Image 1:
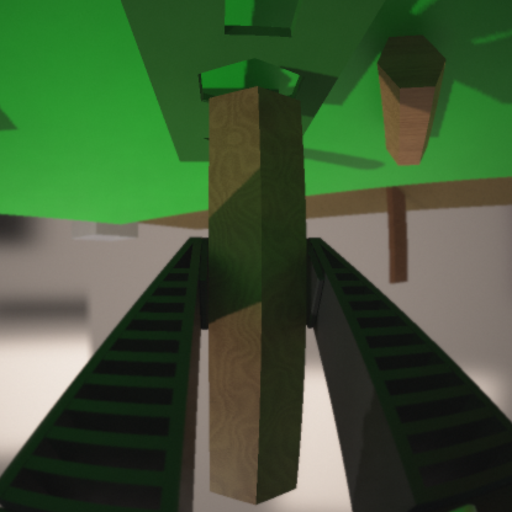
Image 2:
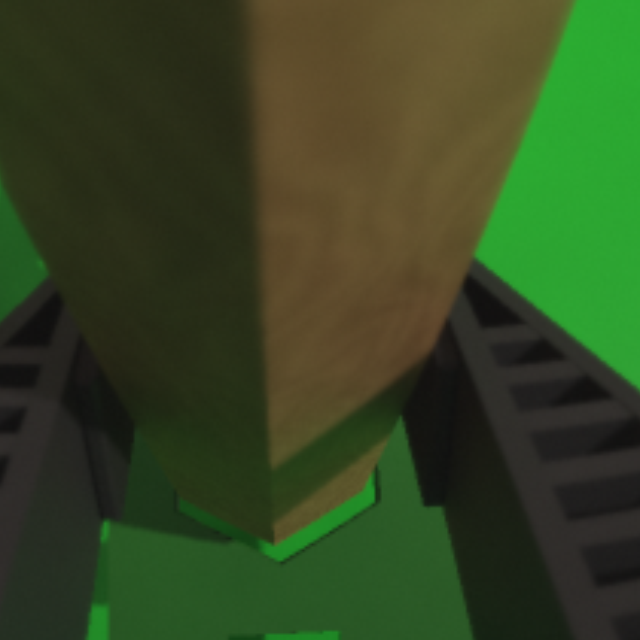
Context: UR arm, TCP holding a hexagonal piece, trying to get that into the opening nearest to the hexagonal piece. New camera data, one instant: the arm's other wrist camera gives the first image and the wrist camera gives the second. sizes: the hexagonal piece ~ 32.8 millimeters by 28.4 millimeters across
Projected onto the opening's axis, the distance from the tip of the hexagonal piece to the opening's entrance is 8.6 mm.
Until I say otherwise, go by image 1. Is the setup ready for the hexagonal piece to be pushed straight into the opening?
Yes. It's lined up and straight, so push it straight in.
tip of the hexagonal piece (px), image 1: [253, 109]
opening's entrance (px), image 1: [249, 88]
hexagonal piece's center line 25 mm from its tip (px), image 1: [254, 181]
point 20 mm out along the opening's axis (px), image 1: [251, 141]
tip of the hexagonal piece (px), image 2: [269, 446]
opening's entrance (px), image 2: [274, 452]
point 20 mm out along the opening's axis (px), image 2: [274, 423]
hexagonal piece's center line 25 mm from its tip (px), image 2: [267, 405]
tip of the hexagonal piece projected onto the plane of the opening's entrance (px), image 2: [270, 457]
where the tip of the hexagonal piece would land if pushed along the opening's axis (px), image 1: [252, 87]
